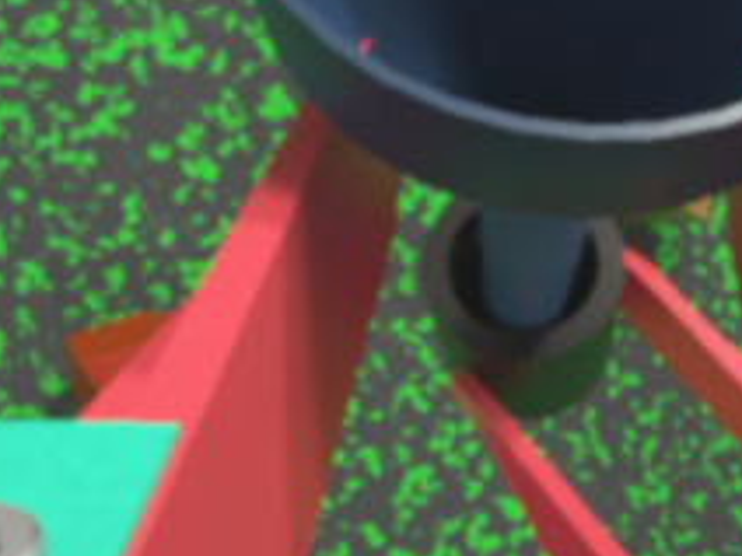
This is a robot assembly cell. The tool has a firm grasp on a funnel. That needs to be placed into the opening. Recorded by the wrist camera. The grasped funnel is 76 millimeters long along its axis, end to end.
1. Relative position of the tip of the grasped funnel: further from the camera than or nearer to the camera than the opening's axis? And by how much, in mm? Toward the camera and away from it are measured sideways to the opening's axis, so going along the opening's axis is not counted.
nearer, 4.8 mm
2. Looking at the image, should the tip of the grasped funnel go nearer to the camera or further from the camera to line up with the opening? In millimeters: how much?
further, 4.8 mm
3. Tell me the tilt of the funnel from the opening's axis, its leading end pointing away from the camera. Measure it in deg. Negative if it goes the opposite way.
0
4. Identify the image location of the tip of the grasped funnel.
(525,287)
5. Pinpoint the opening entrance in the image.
(523,262)
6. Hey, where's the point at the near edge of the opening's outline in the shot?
(528,334)
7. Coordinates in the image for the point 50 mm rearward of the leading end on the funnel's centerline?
(554,66)
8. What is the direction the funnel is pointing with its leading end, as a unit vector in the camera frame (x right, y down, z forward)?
[-0.14, 0.41, 0.90]
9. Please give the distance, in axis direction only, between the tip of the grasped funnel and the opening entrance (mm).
3.3 mm
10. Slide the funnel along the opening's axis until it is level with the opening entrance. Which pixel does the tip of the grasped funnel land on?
(526,296)
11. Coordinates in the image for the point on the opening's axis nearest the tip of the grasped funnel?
(522,252)
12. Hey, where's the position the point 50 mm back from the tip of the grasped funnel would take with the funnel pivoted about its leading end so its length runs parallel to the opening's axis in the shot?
(511,71)
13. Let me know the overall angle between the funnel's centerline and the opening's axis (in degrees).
4°
